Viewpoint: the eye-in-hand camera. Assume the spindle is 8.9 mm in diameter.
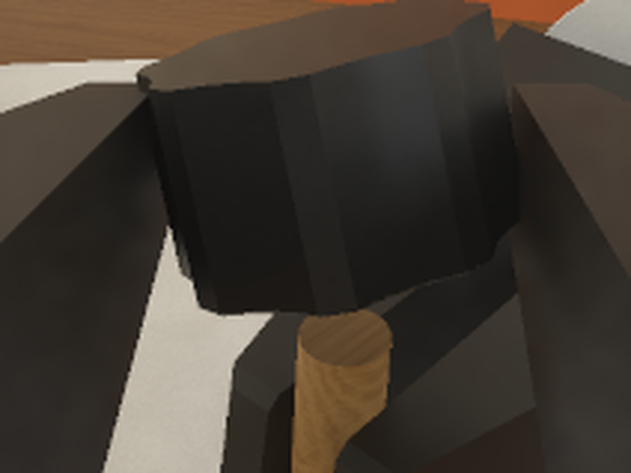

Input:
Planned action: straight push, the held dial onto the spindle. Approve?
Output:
Not yet. Tilt the held dial's back end 15° to the right and 14° nearer to the camera, pivoting on its leading end. Shift the held dial 3.9 mm further from the camera. Then slide it straight on.
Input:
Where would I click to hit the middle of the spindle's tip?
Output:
(345, 335)
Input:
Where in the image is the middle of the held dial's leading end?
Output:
(355, 241)
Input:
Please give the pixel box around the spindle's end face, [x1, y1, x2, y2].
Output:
[298, 306, 391, 366]
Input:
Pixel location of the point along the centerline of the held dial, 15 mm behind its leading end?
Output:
(321, 77)
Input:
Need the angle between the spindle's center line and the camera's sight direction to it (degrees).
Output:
51°
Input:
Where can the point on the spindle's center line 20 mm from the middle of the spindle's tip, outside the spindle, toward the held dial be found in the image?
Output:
(357, 152)
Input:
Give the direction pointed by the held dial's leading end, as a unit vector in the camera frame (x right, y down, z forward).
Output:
[0.19, 0.97, 0.13]
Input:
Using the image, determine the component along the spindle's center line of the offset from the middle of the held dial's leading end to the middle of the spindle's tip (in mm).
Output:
13.3 mm
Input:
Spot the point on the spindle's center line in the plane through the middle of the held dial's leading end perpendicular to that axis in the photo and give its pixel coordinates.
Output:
(353, 216)
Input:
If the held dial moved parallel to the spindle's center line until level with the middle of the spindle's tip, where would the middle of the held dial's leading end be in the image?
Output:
(346, 363)
